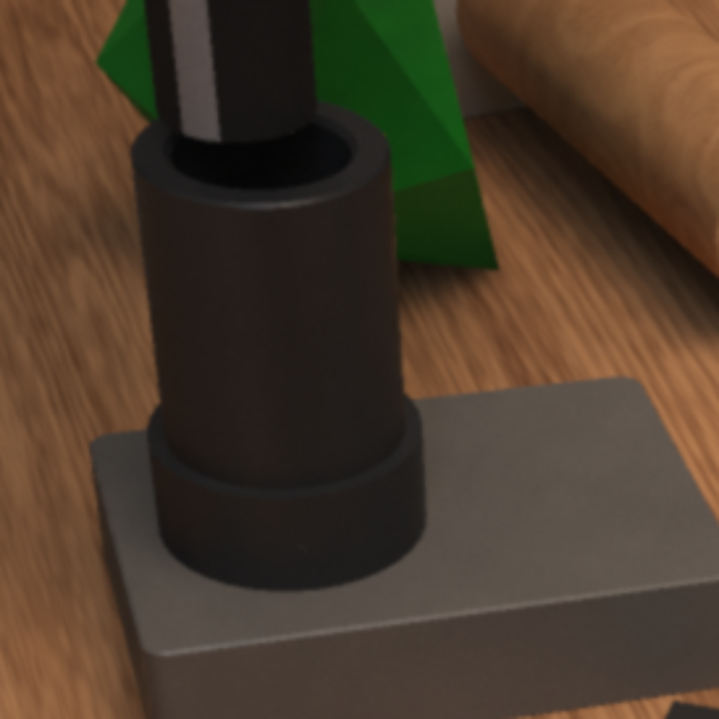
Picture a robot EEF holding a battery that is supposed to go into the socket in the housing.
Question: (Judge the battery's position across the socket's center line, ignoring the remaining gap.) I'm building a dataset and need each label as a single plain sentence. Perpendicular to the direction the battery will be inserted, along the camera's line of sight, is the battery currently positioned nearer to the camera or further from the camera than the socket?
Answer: It is positioned further from the camera.

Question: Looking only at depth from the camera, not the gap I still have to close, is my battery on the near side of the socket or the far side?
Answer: It's on the far side.

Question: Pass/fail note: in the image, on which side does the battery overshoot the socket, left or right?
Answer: Left
